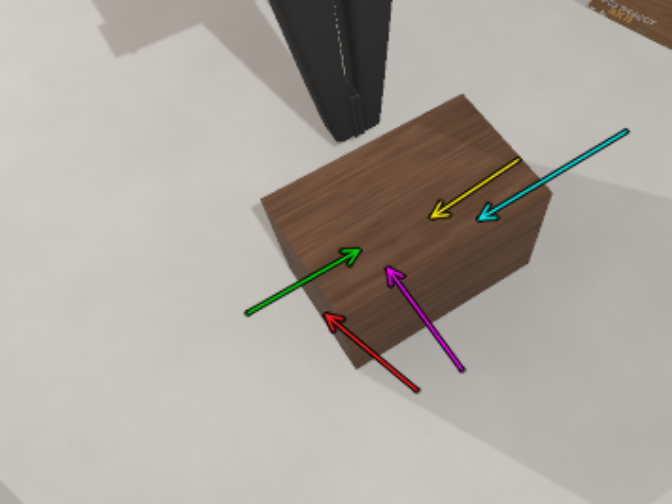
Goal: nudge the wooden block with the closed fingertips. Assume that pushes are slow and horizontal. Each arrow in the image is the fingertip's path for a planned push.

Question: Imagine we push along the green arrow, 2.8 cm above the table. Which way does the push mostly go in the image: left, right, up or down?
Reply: right

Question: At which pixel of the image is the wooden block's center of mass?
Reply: [408, 234]

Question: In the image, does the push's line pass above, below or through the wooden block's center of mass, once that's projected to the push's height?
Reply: Through it

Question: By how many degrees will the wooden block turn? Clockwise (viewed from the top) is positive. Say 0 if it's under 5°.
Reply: 0
